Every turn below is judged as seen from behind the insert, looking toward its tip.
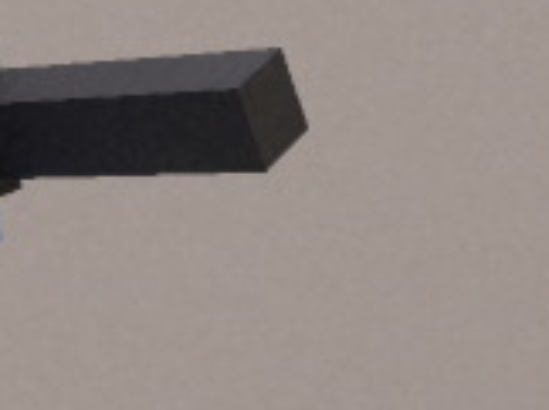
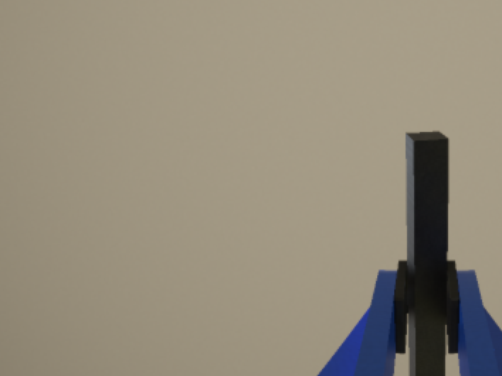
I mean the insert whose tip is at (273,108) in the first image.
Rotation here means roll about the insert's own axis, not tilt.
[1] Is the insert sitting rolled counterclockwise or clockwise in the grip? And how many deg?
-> clockwise, 15 degrees
